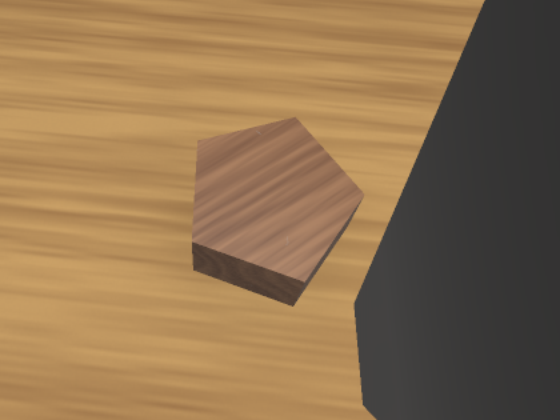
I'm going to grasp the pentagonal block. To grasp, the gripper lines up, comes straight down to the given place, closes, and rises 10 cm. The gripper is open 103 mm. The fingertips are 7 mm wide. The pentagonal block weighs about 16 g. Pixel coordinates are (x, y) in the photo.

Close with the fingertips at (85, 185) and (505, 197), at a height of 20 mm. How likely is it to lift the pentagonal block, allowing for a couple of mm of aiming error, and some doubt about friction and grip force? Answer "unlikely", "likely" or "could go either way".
could go either way
